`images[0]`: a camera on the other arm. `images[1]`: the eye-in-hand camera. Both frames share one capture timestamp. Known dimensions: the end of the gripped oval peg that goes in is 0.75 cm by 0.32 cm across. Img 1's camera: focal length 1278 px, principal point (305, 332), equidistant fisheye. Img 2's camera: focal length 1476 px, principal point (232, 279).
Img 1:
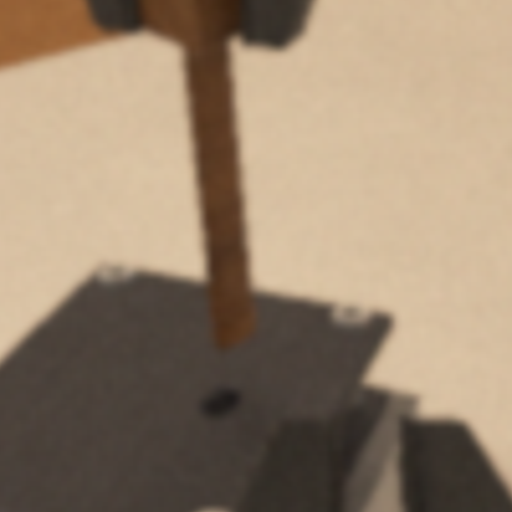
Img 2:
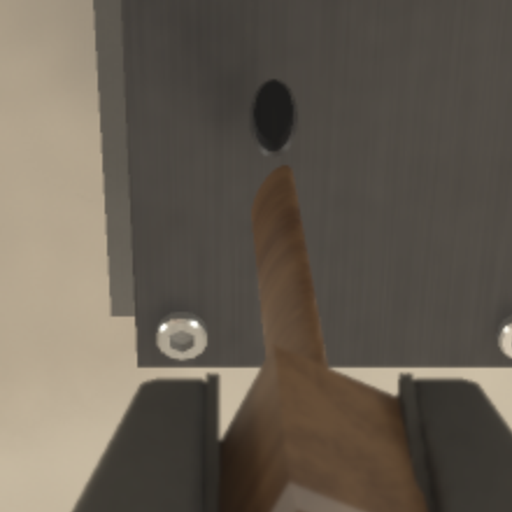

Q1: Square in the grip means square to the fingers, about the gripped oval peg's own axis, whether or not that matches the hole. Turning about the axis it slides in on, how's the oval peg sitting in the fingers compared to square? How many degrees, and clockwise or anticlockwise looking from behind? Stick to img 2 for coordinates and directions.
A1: 25.9 degrees clockwise
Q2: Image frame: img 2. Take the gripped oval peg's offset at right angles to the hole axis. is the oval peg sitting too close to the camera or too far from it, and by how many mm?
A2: too far from the camera, 5.0 mm
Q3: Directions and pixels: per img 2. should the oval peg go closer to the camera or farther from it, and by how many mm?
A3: closer to the camera, 5.0 mm
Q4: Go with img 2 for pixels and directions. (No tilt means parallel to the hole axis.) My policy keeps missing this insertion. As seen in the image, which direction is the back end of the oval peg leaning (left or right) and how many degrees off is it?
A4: Right, 2.1 degrees
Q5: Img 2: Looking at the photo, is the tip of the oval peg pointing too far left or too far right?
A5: It's pointing too far left.
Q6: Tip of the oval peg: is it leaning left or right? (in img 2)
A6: Left.
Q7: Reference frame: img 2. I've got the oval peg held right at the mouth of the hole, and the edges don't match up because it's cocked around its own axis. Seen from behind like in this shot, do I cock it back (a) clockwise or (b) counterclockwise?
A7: b
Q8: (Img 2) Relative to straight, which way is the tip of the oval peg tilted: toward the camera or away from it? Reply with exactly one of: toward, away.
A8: away
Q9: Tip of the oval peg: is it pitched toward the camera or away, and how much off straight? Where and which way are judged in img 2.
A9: Away, 8.8°
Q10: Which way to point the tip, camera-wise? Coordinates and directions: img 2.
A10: Toward the camera.
